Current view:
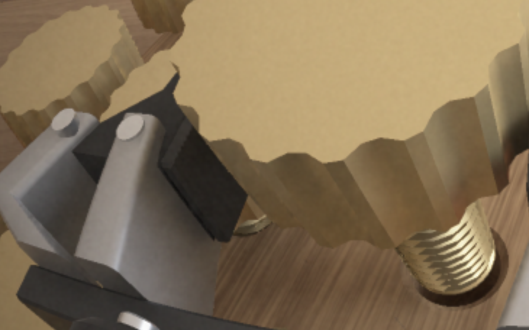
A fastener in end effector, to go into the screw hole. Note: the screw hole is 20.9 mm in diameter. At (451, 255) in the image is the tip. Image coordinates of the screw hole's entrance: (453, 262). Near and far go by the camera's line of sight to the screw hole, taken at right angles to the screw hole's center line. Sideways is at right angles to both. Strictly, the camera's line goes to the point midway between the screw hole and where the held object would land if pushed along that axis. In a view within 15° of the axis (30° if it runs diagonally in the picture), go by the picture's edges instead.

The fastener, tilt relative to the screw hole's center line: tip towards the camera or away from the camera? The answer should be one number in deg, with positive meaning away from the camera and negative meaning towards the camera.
6
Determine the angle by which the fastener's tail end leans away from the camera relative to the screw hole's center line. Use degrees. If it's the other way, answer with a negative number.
-6
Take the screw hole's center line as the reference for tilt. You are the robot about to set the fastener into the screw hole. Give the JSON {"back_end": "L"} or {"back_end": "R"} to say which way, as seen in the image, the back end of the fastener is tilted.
{"back_end": "L"}
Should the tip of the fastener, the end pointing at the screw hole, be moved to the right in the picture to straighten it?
No
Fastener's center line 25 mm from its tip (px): (425, 201)
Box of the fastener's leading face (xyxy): [411, 219, 492, 293]
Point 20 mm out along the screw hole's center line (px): (437, 212)
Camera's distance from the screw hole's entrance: 13.9 cm
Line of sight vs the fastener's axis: 26°
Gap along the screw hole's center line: 3.4 mm
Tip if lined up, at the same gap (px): (451, 254)
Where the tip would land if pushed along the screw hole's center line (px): (454, 262)
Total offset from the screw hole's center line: 0.2 mm
